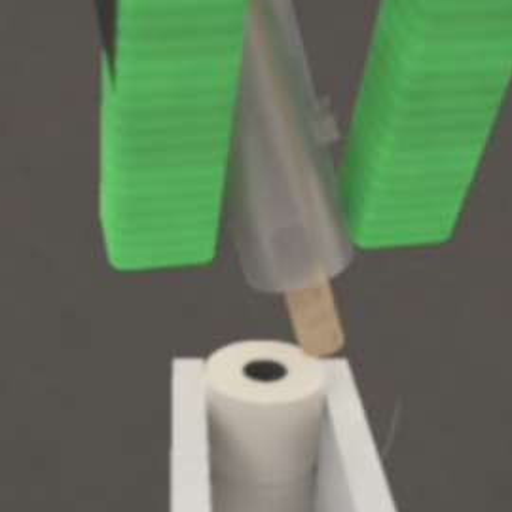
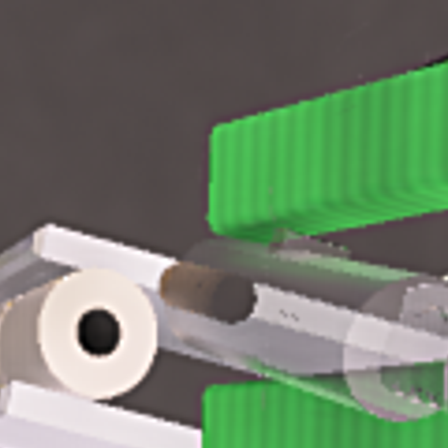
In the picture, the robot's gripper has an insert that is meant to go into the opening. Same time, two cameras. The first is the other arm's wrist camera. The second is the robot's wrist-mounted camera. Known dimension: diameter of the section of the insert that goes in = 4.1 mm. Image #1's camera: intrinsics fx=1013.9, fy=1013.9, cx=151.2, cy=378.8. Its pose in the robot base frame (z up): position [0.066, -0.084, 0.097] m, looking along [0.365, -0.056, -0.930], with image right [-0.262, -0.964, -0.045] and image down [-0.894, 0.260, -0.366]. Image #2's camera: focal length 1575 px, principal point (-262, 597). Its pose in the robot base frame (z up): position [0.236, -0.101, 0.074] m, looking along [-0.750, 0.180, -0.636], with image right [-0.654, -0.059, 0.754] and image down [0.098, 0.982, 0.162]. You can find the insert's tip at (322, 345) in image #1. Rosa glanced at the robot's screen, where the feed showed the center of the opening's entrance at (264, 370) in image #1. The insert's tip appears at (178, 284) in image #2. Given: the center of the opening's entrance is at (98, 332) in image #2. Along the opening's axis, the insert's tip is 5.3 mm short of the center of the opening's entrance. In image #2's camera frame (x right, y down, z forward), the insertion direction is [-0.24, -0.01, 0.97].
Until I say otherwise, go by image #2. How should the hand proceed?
Swing the insert's rear end 14 deg up in the image and 11 deg away from the camera, pivoting on its tip. Move the insert 1.8 mm down in the image and 6.2 mm towards the camera. Then push it straight in.
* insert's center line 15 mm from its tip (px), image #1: (281, 201)
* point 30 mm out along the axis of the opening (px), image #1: (280, 68)
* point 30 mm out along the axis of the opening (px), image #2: (283, 271)
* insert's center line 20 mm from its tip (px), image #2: (279, 312)
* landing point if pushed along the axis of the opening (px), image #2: (149, 294)
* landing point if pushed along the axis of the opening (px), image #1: (318, 393)
